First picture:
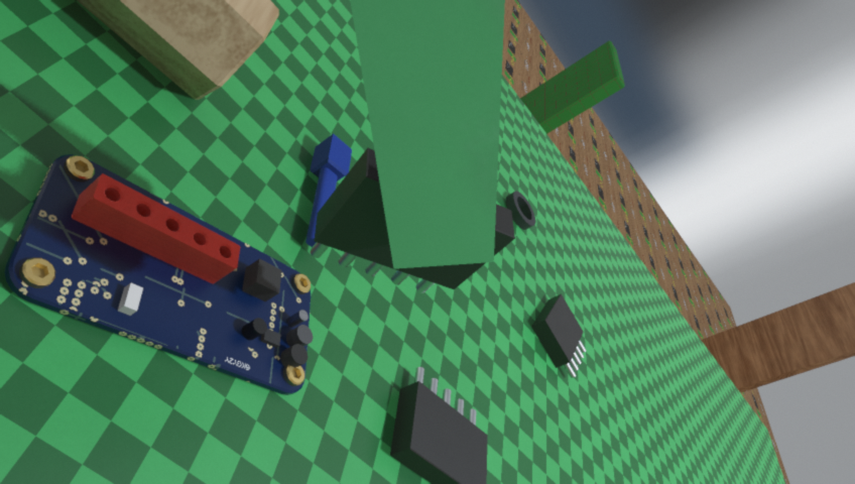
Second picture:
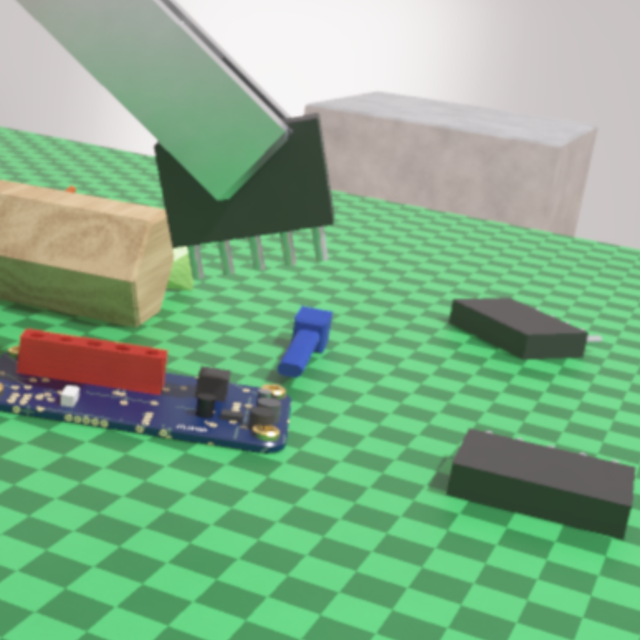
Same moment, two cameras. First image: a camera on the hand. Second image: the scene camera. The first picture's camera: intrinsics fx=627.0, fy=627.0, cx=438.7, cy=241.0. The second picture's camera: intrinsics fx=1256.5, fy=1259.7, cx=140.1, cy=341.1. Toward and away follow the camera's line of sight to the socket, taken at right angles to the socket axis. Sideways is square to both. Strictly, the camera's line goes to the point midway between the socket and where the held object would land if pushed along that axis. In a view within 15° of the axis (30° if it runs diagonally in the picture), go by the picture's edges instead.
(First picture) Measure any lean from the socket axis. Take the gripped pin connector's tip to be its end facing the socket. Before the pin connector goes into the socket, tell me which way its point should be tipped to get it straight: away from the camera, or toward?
Toward
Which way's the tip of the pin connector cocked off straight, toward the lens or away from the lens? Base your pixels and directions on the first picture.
Away
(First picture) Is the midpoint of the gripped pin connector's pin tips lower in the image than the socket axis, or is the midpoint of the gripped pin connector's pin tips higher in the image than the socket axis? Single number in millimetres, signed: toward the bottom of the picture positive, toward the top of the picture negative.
39
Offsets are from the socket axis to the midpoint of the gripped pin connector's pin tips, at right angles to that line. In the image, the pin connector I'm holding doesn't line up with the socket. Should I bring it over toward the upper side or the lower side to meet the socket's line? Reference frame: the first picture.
upper
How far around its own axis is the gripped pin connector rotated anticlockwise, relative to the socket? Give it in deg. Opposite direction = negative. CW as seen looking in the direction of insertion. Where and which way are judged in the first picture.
-1
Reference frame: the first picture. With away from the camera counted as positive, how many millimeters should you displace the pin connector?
-19 mm
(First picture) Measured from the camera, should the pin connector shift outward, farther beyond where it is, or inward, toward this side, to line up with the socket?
Inward
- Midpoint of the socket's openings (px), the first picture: (173, 224)
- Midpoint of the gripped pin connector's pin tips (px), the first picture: (370, 271)
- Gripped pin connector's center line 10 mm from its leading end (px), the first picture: (388, 252)
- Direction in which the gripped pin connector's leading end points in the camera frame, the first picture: [-0.55, 0.53, 0.64]
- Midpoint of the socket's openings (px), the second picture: (94, 343)
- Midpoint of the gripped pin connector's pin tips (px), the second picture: (259, 268)
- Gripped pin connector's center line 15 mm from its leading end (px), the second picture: (249, 211)
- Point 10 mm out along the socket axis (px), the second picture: (97, 308)
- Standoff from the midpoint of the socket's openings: 29 mm
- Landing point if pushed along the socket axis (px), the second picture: (244, 376)
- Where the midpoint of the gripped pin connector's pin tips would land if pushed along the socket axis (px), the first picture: (298, 312)
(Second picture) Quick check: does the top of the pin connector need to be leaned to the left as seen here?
No.
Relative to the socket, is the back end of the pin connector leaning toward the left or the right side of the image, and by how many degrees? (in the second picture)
Toward the left side, 17 degrees
